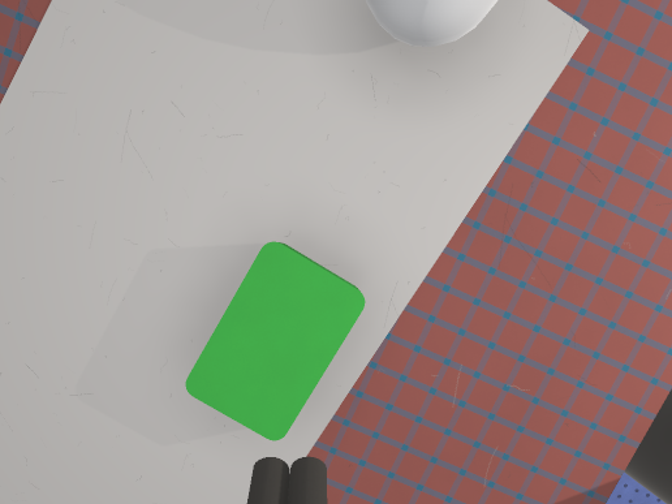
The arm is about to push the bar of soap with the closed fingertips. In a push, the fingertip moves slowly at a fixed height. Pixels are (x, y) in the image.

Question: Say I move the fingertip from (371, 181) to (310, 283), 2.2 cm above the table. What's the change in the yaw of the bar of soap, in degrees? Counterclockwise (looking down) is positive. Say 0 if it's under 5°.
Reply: 0
